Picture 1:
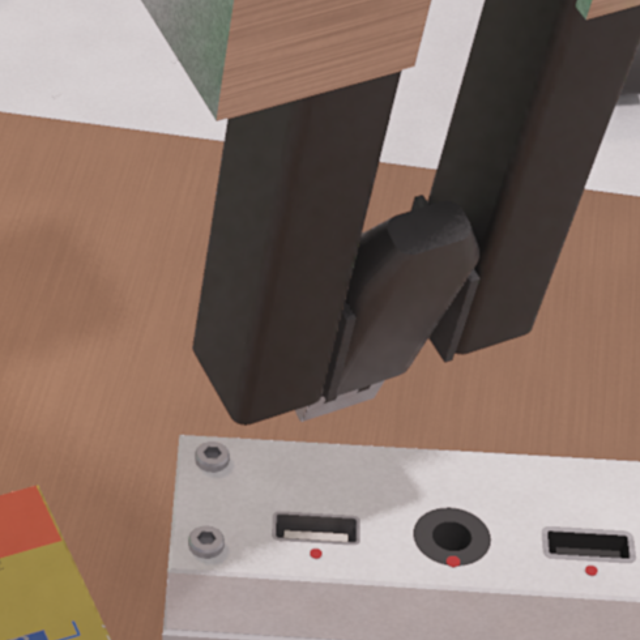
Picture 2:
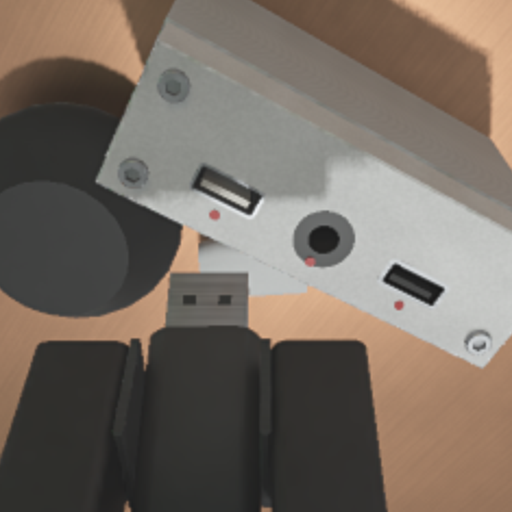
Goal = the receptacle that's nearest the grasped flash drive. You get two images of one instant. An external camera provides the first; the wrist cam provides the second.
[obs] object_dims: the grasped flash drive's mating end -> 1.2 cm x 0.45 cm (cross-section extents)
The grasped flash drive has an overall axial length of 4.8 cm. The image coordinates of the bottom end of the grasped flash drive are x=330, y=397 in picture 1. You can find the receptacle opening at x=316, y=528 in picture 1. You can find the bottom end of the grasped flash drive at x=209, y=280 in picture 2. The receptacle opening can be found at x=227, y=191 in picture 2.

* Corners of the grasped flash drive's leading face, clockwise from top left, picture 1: x=286, y=395, x=361, y=371, x=374, y=398, x=299, y=423
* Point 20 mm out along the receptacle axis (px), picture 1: x=326, y=438
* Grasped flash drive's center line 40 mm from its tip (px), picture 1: x=409, y=260
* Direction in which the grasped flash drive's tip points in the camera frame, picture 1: [-0.16, 0.39, 0.91]
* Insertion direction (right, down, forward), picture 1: [-0.01, 0.68, 0.73]
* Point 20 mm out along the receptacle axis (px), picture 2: x=221, y=238
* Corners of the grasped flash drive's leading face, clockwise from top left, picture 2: x=169, y=271, x=248, y=270, x=249, y=289, x=172, y=289
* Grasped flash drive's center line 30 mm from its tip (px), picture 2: x=200, y=451
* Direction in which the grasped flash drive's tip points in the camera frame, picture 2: [0.00, -0.82, 0.57]
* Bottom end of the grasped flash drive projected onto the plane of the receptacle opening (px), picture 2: x=221, y=201
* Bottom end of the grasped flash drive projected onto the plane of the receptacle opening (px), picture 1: x=315, y=539

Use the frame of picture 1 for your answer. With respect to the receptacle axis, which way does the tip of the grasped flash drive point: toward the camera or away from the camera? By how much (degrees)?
Away, 18°

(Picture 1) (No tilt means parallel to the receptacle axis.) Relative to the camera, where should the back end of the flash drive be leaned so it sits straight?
Away from the camera

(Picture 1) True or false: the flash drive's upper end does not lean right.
false

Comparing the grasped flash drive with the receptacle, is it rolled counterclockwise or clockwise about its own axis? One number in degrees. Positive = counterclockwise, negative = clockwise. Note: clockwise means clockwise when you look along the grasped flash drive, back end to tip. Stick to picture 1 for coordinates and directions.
29

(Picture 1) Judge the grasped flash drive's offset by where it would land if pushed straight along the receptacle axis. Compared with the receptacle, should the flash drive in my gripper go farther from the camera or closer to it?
It should go farther from the camera.

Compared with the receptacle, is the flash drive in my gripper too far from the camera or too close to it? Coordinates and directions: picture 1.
It's too close to the camera.

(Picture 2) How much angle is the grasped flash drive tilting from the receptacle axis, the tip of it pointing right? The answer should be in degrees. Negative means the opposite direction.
-4
